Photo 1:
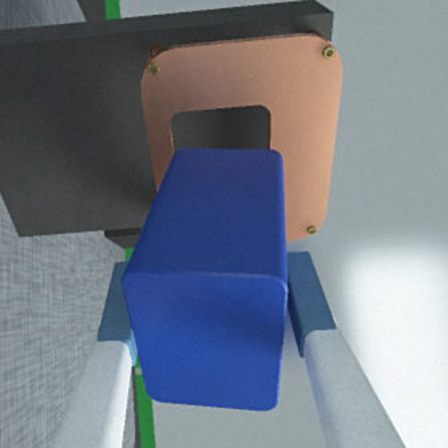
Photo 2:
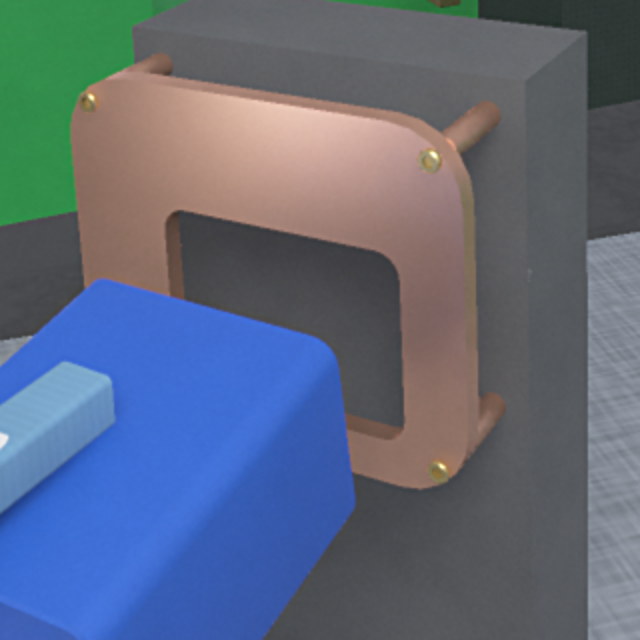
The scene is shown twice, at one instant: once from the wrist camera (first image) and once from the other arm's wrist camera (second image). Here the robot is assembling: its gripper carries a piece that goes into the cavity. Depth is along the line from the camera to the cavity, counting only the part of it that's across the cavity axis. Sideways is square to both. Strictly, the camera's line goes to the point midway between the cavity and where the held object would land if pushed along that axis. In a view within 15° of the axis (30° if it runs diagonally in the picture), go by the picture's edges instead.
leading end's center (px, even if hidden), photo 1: (228, 213)
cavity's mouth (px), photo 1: (222, 171)
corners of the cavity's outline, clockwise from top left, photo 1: (167, 113), (271, 103), (268, 220), (182, 227)
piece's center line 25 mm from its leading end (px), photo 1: (220, 258)
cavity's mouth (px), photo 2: (280, 322)
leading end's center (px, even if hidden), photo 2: (221, 393)
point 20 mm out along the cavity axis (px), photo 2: (217, 376)
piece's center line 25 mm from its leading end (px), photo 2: (129, 496)
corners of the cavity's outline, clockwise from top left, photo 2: (162, 206), (398, 255), (405, 445), (176, 381)
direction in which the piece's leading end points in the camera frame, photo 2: [0.49, -0.38, 0.79]
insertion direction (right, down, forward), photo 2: [0.49, -0.23, 0.84]
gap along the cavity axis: 24.1 mm
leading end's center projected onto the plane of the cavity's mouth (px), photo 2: (297, 326)
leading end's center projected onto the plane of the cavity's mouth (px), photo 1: (223, 179)

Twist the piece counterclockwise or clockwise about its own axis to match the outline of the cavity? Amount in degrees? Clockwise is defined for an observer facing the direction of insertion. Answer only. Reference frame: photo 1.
counterclockwise, 1.3°

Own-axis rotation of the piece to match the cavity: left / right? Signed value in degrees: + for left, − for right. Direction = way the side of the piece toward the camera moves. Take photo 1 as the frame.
1.3

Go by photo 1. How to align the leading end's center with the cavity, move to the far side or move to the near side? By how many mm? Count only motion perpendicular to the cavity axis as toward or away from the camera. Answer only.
near side, 3.5 mm
